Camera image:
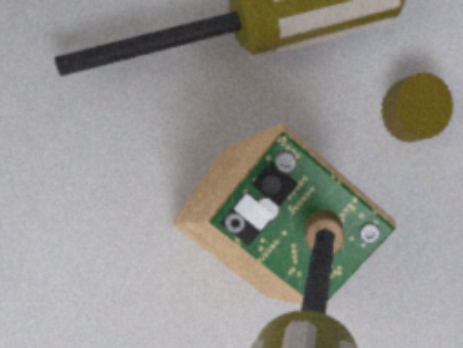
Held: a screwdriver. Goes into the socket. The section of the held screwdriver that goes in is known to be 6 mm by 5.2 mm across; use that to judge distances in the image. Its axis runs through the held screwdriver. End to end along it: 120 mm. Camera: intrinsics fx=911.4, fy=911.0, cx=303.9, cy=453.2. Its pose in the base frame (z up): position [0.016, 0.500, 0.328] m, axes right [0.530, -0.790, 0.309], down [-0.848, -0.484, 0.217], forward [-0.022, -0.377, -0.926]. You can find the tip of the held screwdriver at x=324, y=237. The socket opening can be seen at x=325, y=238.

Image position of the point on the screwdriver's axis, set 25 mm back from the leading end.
x=318, y=277

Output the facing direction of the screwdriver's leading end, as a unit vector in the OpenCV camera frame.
[0.08, -0.59, 0.80]

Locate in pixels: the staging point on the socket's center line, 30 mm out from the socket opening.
x=329, y=281

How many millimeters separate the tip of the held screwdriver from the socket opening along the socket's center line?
9 mm

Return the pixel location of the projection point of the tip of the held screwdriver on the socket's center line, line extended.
x=326, y=250

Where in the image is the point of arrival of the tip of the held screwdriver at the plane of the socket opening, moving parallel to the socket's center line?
x=323, y=225

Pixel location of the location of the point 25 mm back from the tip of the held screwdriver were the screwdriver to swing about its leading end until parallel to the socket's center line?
x=328, y=274

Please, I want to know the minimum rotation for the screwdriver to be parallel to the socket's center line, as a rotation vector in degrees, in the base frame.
[3, 5, 1]

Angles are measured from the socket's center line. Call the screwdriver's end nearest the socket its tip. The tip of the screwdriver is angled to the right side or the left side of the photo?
It is angled to the right side.

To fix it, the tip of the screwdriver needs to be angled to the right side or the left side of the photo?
It needs to be angled to the left side.

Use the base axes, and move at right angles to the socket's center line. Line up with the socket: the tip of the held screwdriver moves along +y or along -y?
-y

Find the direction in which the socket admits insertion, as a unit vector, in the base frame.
[0.45, -0.02, -0.89]

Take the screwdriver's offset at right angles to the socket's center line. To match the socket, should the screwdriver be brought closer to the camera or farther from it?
Farther

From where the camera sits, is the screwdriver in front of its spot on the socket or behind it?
in front
